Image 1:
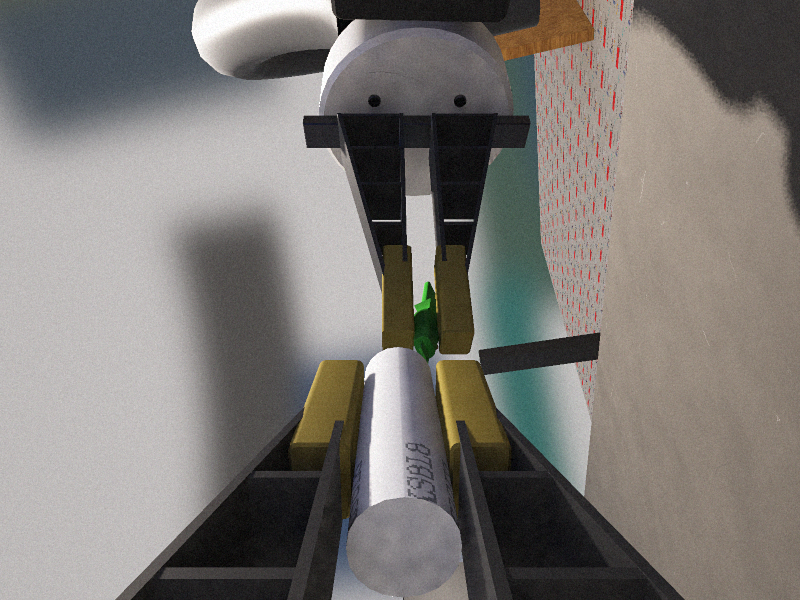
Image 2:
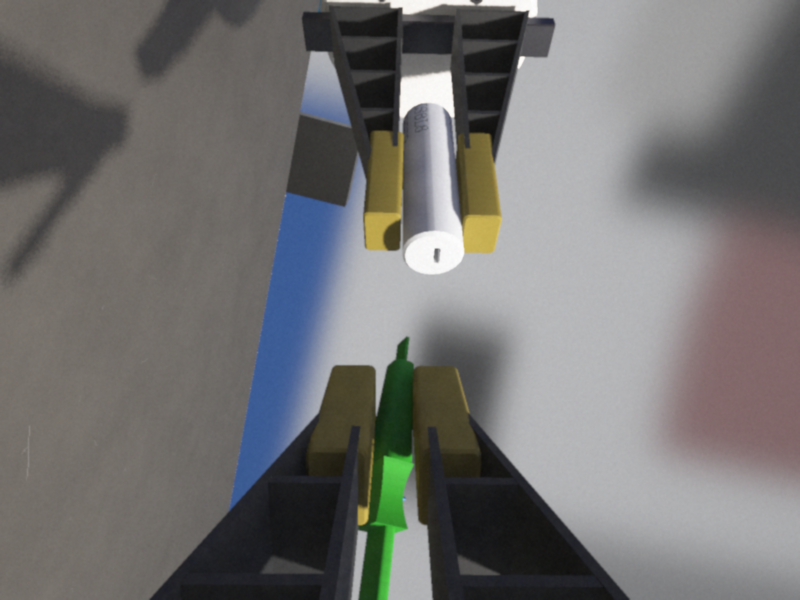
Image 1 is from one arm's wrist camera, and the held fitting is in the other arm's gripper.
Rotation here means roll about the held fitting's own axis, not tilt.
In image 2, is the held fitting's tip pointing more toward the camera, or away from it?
Away
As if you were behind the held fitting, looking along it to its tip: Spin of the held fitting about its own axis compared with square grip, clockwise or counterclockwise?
Clockwise
